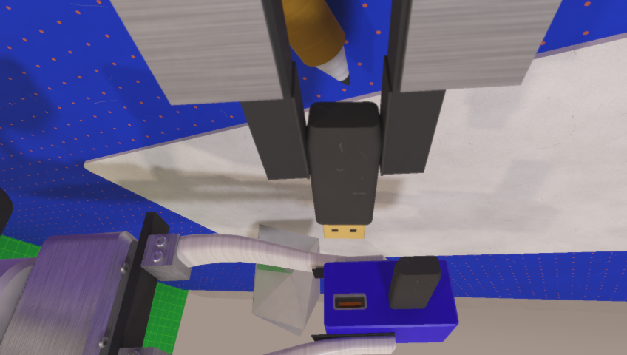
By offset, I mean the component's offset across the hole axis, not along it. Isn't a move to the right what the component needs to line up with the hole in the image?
Yes
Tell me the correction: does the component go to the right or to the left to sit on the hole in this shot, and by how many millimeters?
To the right, 1 millimeter
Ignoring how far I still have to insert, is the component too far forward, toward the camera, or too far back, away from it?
It's too far back.
